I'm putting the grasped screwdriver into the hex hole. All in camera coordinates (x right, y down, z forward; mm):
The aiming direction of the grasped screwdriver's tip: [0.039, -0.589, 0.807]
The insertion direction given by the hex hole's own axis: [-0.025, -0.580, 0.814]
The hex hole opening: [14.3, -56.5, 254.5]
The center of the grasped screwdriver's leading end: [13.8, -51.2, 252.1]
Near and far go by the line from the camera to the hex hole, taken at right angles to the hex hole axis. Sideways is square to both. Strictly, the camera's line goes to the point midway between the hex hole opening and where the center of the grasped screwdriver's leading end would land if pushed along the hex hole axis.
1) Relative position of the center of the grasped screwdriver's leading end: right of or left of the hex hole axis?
Left
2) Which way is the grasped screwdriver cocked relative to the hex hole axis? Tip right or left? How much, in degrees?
4° right
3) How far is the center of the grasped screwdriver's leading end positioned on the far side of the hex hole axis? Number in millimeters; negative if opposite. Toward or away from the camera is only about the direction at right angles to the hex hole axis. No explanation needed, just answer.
2.7
